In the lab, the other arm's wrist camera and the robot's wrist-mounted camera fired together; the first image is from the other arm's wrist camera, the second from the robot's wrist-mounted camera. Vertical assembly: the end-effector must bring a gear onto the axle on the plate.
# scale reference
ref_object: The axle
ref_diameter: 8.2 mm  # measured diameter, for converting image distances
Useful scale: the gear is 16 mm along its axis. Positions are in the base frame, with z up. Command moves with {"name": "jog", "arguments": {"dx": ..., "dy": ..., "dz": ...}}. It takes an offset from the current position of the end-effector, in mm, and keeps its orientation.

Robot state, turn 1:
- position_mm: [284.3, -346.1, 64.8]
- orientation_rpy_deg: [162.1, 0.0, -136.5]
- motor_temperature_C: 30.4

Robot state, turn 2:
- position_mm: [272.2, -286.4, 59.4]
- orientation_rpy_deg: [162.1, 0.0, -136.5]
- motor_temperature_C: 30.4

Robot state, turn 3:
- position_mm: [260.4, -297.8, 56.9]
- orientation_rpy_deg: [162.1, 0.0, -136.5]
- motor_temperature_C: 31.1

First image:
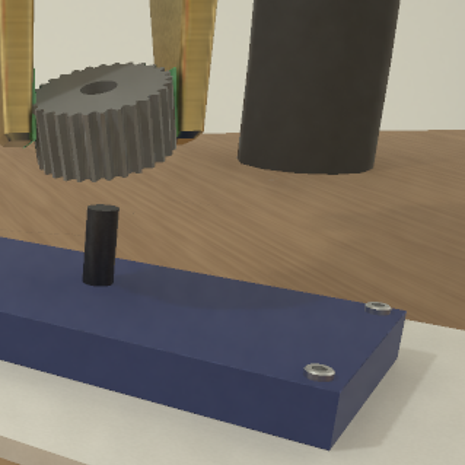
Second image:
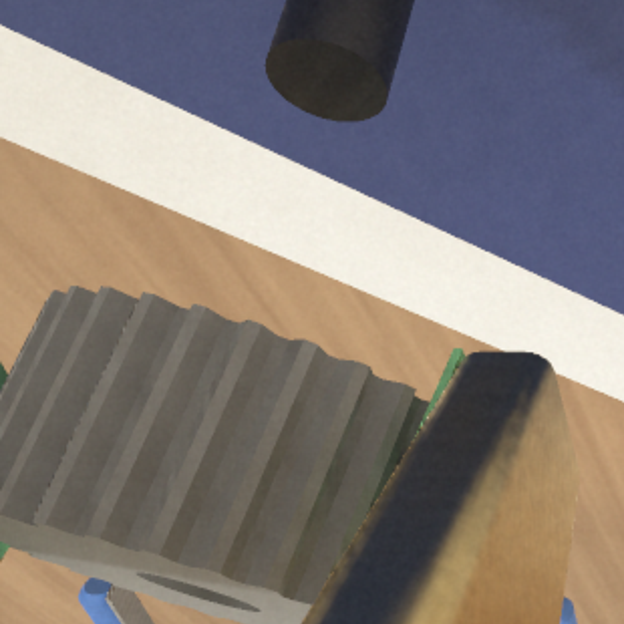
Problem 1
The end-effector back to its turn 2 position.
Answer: {"name": "jog", "arguments": {"dx": 11.8, "dy": 11.4, "dz": 2.5}}
